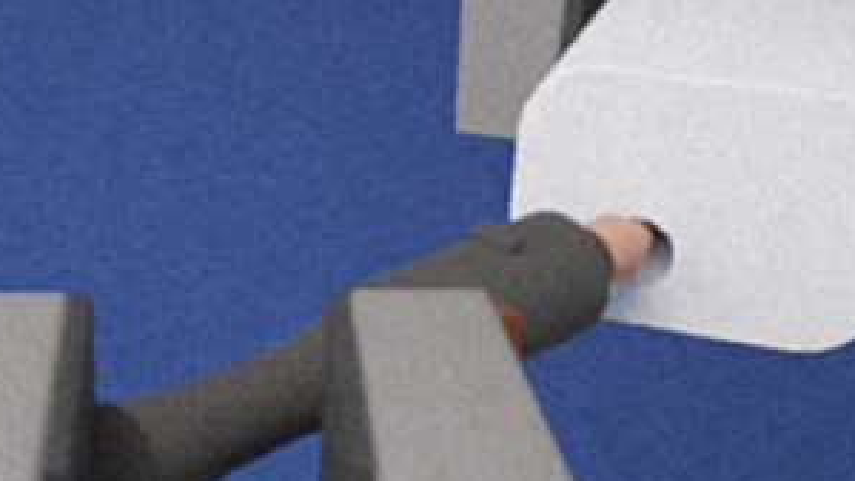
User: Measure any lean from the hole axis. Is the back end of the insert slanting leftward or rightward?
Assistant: It slants leftward.
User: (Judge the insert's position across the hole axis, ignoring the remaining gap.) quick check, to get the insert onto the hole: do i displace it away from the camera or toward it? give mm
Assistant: away from the camera, 1.7 mm
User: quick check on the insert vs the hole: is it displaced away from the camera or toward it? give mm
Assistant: toward the camera, 1.7 mm
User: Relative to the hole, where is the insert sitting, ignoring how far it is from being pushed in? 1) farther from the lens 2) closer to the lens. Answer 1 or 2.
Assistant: 2
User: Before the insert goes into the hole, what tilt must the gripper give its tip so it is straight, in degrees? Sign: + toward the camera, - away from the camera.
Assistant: -8°
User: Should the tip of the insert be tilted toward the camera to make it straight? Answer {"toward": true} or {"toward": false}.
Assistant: {"toward": false}
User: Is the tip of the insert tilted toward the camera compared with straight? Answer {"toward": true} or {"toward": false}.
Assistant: {"toward": true}
